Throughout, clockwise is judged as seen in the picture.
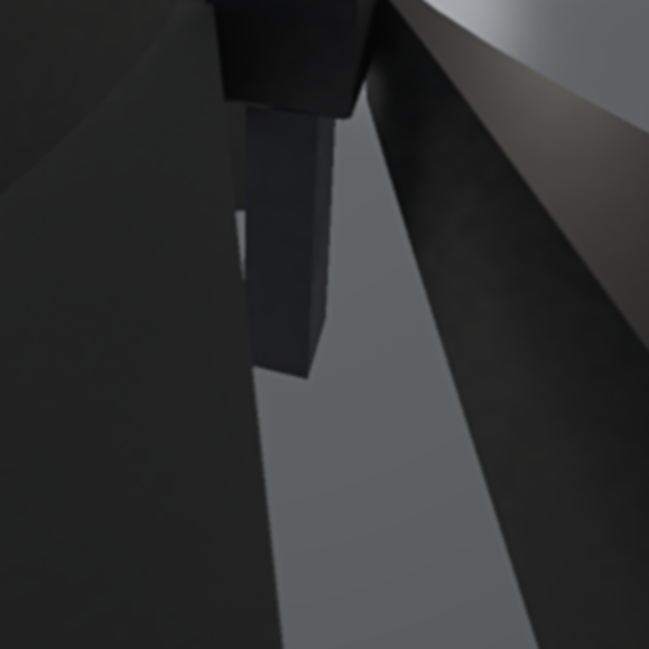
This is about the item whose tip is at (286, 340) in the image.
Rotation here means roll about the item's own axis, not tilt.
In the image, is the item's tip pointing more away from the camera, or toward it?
Away
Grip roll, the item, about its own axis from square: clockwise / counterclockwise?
Clockwise
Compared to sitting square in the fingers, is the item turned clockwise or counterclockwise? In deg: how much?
Clockwise, 19°
